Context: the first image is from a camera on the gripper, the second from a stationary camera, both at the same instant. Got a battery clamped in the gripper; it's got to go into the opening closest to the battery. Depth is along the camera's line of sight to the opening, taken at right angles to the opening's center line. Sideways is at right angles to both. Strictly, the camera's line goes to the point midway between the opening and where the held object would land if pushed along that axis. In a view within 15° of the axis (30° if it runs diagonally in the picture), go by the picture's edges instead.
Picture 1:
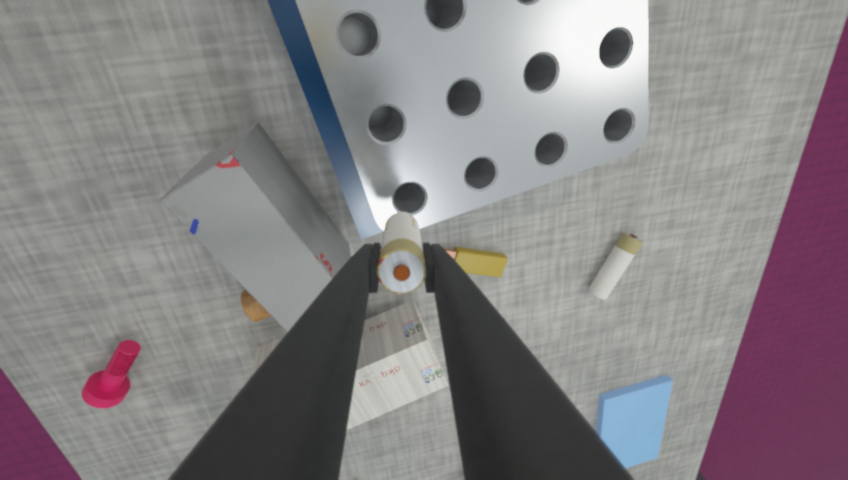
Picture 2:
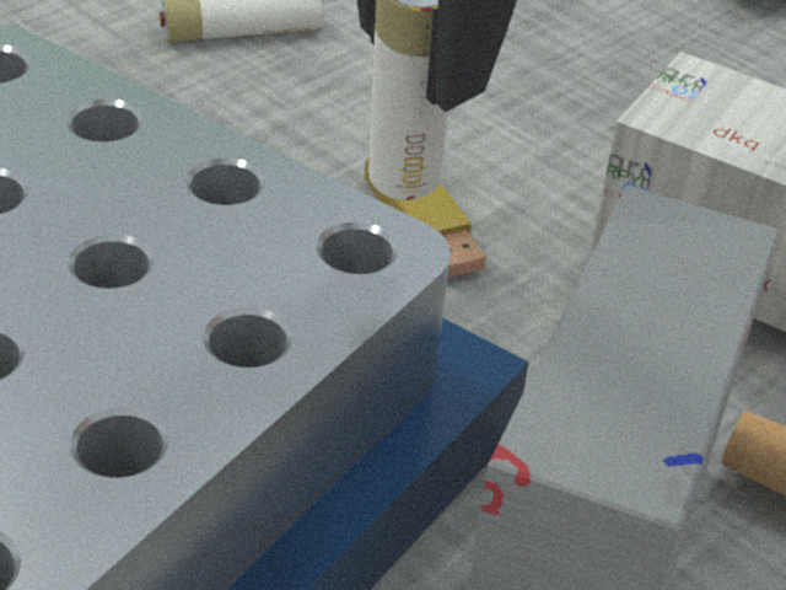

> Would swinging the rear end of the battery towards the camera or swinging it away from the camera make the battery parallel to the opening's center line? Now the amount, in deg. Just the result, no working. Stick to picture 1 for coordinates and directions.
away, 13.1 deg

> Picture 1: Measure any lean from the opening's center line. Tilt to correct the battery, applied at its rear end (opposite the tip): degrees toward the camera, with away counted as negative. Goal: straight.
-13.1°

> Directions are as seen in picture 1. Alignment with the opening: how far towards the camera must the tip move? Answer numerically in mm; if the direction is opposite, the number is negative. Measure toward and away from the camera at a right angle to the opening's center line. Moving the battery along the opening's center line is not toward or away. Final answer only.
0.7

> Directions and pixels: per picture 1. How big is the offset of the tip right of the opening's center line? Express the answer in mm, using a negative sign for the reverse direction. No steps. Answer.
-8.8

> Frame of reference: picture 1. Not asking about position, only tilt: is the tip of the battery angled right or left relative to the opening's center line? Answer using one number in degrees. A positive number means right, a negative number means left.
5.0

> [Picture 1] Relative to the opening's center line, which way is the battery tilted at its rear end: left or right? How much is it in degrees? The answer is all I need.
left, 5.0 deg
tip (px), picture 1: x=401, y=228
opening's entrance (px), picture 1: x=409, y=199
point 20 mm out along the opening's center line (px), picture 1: x=419, y=215
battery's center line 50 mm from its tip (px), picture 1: x=401, y=272
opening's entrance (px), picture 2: x=357, y=247
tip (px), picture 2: x=405, y=173
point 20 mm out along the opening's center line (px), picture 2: x=363, y=168
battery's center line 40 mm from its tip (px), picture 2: x=416, y=23
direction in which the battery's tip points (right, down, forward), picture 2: [-0.04, 0.58, 0.81]
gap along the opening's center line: 22.0 mm
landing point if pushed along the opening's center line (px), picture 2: x=396, y=260
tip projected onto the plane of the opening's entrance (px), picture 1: x=393, y=209
